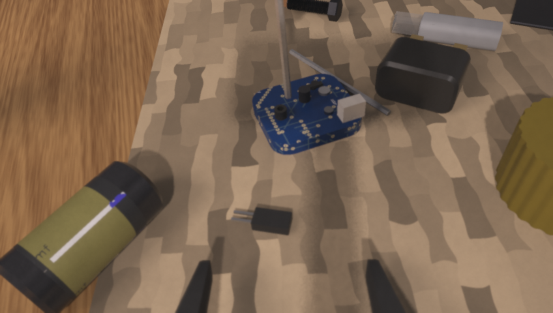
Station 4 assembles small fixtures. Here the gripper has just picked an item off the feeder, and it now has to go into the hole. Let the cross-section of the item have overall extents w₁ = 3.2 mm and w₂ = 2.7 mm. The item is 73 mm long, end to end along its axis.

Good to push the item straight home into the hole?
Not yet. Twist the item 23° clockwise, as seen from its tail end. Shift the item 4.0 mm left. Then slide it straight in.
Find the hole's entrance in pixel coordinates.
(280, 108)
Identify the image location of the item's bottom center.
(288, 97)
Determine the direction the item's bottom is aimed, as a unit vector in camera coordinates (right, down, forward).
[0.10, 0.66, 0.74]
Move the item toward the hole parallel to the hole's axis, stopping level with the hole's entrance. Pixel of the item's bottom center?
(289, 108)
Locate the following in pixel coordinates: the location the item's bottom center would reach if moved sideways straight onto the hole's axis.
(279, 97)
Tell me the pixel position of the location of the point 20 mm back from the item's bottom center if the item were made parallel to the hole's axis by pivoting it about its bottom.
(285, 59)
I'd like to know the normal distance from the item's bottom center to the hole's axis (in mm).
4.1 mm
